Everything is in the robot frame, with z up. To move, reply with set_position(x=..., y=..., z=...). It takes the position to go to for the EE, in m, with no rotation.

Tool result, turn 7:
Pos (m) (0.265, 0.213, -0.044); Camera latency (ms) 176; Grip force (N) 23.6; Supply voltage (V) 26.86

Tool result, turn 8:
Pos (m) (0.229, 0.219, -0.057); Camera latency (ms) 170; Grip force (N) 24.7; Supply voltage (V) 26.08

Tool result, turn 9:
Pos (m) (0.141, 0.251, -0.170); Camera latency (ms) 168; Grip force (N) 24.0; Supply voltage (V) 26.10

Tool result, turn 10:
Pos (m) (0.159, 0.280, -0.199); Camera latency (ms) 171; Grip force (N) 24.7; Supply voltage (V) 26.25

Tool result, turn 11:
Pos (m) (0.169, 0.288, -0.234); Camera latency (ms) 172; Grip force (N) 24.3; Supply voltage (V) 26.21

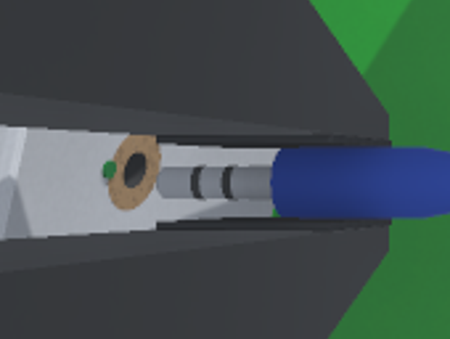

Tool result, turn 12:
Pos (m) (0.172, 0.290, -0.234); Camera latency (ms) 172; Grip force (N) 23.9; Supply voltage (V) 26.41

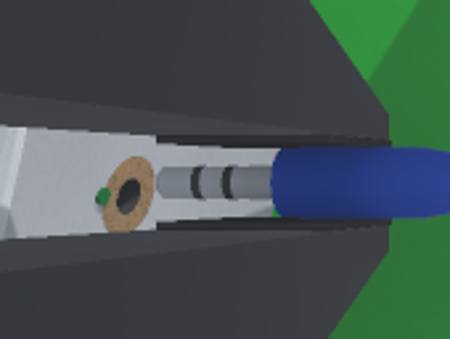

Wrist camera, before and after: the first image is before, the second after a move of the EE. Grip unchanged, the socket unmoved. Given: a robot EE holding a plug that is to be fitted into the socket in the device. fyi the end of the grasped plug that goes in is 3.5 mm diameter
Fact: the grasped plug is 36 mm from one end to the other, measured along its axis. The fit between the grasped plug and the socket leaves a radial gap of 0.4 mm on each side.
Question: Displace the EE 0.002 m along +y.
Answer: set_position(x=0.172, y=0.292, z=-0.234)

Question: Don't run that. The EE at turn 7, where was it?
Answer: (0.265, 0.213, -0.044)
